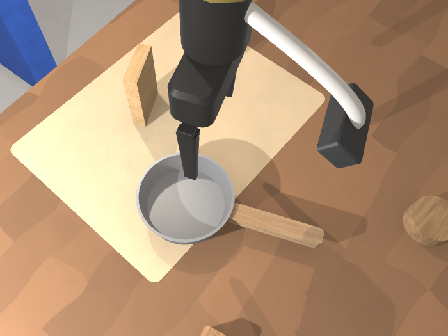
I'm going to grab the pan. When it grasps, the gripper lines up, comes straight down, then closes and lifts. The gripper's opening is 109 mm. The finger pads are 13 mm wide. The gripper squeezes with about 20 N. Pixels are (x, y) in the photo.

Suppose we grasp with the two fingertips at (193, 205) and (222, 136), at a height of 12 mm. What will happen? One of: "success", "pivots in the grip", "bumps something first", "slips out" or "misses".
pivots in the grip
